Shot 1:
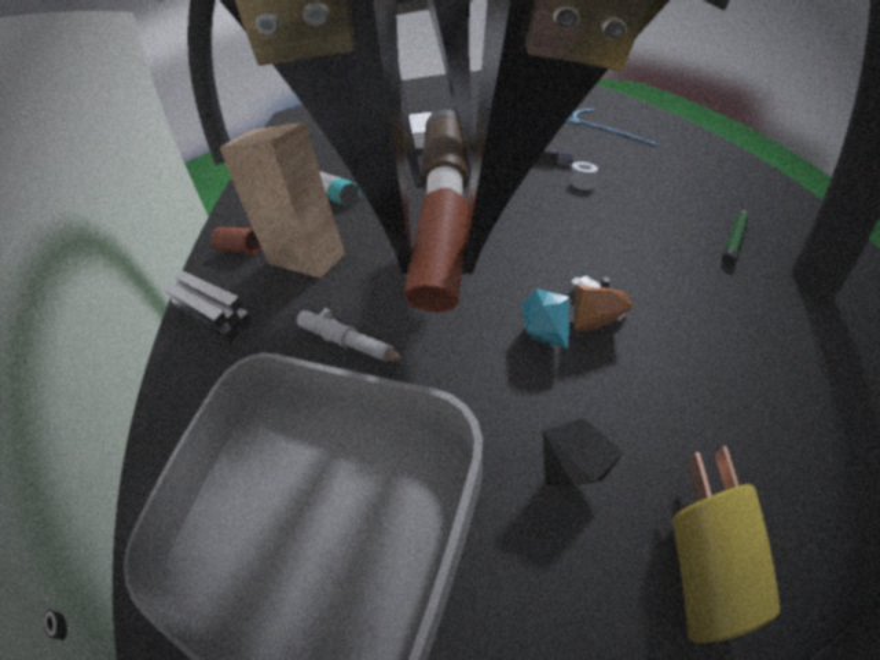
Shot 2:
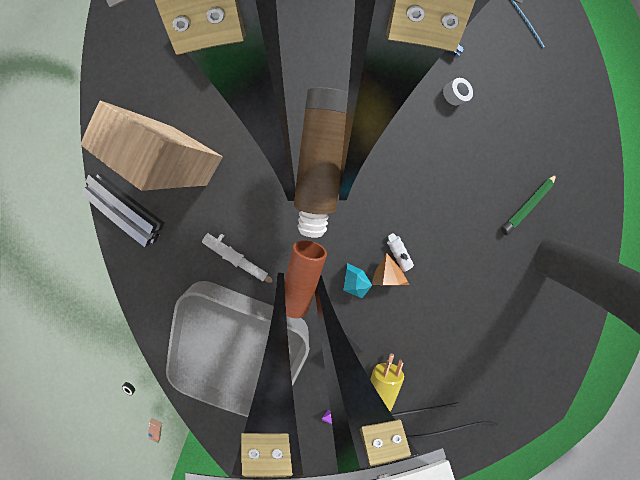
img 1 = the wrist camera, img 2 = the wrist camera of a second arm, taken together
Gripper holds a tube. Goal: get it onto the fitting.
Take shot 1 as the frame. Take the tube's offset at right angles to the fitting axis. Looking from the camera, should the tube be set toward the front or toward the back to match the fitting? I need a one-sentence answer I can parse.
It should be set toward the back.
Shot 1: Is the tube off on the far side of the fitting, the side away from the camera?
No
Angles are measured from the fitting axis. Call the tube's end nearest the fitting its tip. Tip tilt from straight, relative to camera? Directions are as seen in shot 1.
8° toward the camera.
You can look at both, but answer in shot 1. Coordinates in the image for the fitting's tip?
(444, 199)
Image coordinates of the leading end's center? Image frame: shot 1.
(445, 205)
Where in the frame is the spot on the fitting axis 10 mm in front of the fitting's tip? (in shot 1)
(444, 212)
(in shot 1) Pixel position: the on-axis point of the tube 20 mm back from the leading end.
(439, 240)
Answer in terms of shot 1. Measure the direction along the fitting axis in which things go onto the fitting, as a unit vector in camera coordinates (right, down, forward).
[0.01, -0.84, 0.53]
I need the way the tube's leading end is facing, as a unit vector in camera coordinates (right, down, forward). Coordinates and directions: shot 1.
[0.11, -0.90, 0.41]
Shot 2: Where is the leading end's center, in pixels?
(310, 249)
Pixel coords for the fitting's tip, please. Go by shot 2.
(311, 232)
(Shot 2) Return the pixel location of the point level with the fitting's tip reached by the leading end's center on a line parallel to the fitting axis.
(312, 235)
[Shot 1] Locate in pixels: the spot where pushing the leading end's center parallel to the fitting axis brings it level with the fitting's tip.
(444, 193)
